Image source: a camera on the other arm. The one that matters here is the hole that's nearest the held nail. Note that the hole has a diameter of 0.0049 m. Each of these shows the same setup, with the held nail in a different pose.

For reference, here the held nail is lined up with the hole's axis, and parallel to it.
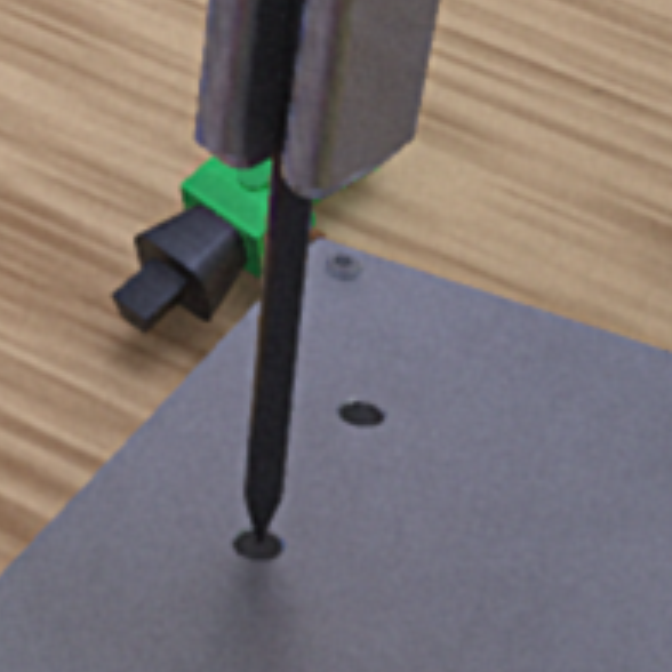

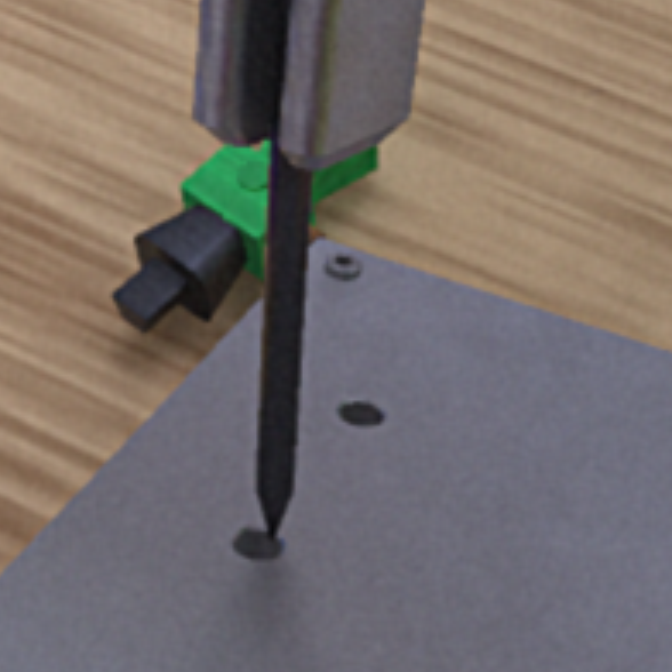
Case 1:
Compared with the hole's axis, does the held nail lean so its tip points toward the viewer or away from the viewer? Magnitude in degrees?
toward, 5°

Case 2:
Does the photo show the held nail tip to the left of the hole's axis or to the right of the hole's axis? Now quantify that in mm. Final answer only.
right, 1 mm

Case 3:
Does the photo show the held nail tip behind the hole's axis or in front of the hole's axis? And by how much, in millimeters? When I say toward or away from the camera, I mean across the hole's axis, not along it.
behind, 1 mm
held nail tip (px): x=272, y=538

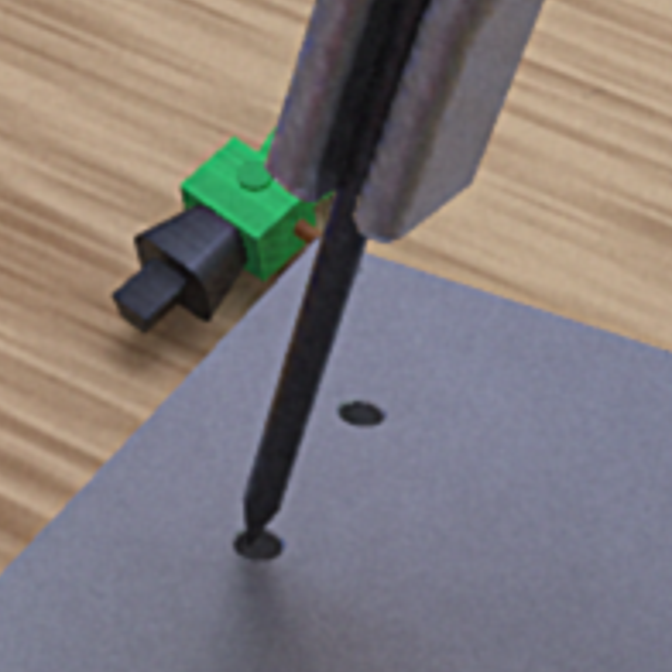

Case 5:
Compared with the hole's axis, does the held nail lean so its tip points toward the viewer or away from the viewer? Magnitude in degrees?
away, 4°

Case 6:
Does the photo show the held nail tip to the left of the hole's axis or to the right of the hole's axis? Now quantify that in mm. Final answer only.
left, 1 mm

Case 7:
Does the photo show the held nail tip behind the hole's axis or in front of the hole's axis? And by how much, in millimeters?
in front, 1 mm
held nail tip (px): x=248, y=544

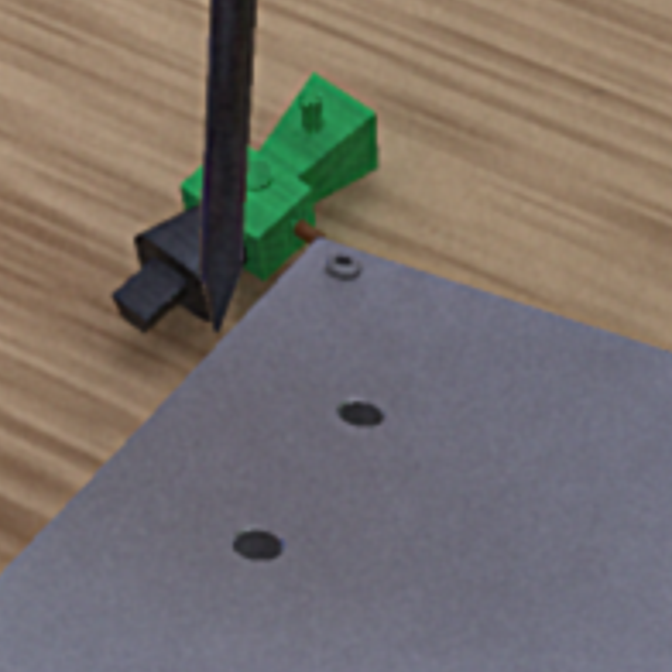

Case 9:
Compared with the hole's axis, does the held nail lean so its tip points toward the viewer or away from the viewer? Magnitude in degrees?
toward, 10°

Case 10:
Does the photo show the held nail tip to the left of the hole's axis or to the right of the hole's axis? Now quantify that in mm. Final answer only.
left, 5 mm

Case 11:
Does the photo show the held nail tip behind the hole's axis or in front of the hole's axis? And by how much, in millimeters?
behind, 1 mm
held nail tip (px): x=216, y=330

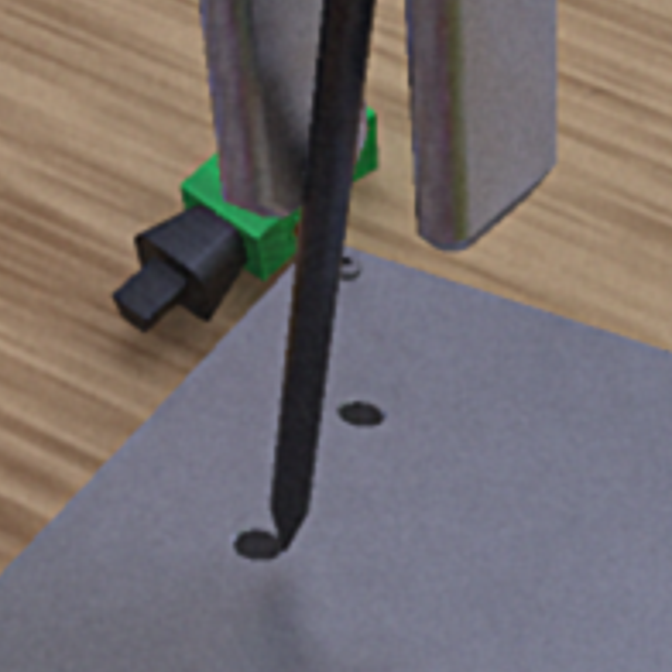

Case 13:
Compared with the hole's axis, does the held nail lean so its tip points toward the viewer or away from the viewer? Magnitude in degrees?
away, 7°

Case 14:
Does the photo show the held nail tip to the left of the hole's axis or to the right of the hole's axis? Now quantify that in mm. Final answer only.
right, 3 mm

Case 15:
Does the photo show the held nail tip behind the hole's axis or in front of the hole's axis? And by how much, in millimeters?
in front, 3 mm
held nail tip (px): x=284, y=549

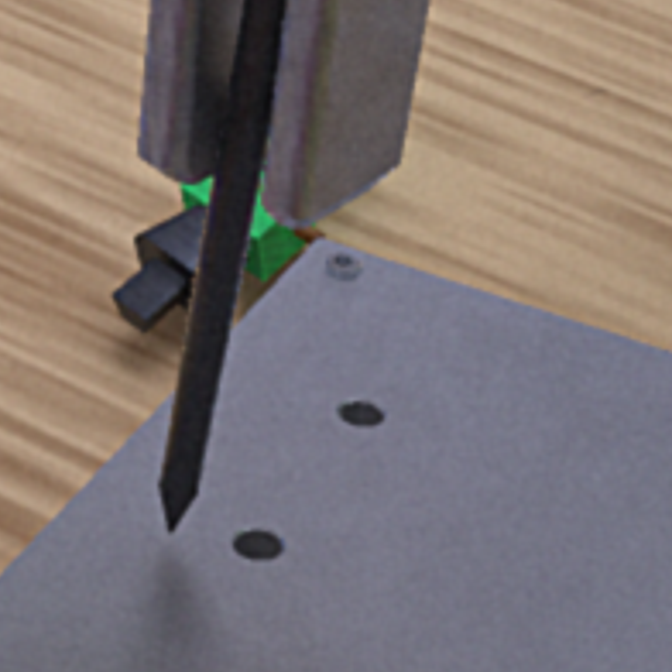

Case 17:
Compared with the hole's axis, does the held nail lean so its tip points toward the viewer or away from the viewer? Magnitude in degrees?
away, 6°

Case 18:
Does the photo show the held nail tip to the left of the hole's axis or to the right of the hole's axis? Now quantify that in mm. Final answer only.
left, 9 mm

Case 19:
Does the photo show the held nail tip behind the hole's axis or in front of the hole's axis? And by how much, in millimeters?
in front, 1 mm
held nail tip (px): x=170, y=531

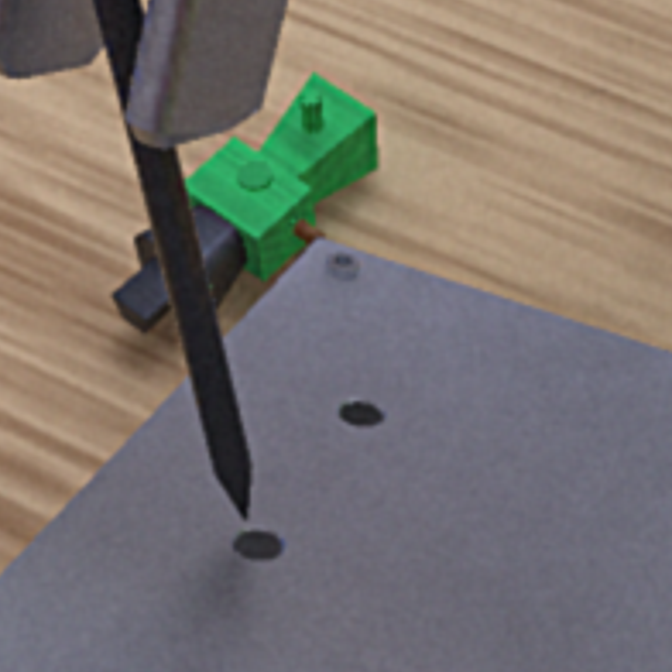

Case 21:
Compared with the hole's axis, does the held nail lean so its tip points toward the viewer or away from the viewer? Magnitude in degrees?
toward, 4°

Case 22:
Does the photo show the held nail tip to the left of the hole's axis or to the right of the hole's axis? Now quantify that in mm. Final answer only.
left, 1 mm

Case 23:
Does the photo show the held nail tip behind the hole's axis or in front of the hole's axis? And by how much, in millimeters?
behind, 2 mm
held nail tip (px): x=245, y=518

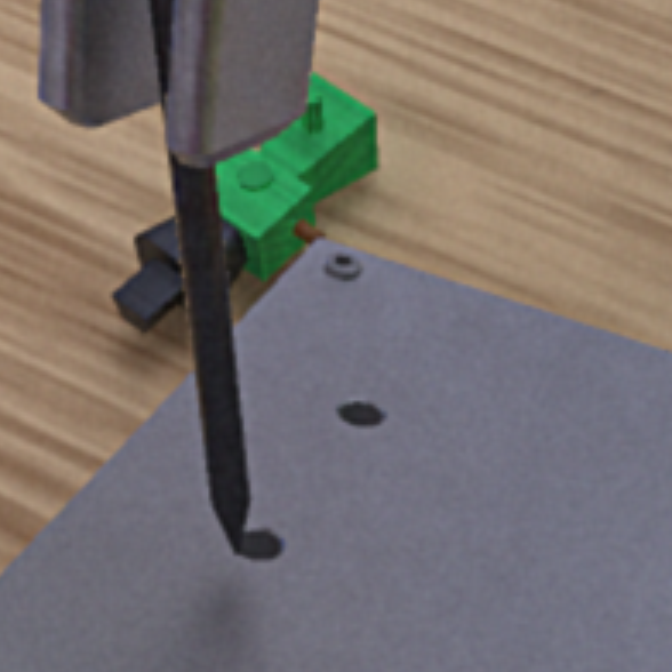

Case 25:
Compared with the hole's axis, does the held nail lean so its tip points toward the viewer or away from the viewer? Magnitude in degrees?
toward, 7°

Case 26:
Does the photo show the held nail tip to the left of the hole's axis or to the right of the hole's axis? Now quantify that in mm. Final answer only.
left, 2 mm

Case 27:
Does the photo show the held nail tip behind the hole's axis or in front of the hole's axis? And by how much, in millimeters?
in front, 4 mm
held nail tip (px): x=236, y=553
